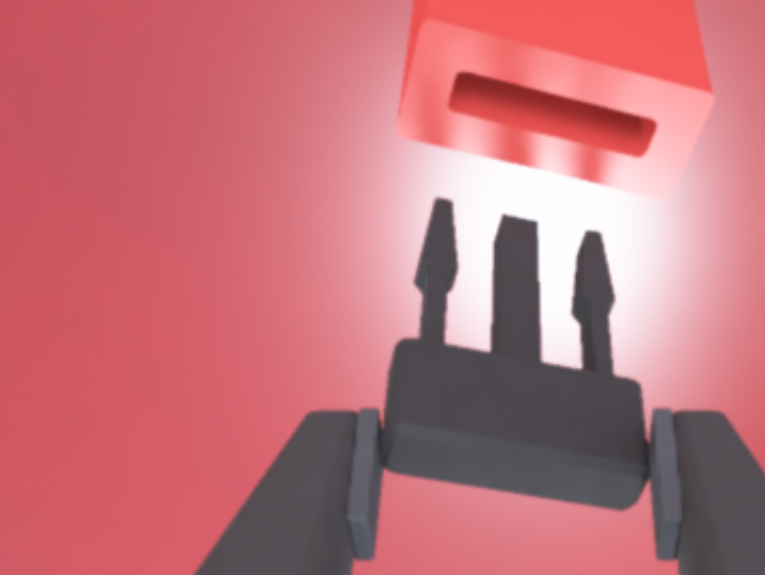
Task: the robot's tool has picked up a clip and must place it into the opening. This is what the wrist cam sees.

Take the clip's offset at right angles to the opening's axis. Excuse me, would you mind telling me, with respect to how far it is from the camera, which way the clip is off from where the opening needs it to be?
Too far from the camera
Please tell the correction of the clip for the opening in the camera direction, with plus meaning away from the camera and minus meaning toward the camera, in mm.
-16.1 mm
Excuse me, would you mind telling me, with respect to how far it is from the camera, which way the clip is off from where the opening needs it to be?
Too far from the camera
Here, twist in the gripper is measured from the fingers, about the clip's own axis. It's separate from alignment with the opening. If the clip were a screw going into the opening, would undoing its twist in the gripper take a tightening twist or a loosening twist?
It would take a loosening twist of 15 degrees.
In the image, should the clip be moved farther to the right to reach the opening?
Yes
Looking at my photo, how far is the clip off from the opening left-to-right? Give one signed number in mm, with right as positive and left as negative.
-5.2 mm
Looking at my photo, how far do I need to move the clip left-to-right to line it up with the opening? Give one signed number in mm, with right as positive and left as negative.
+5.2 mm
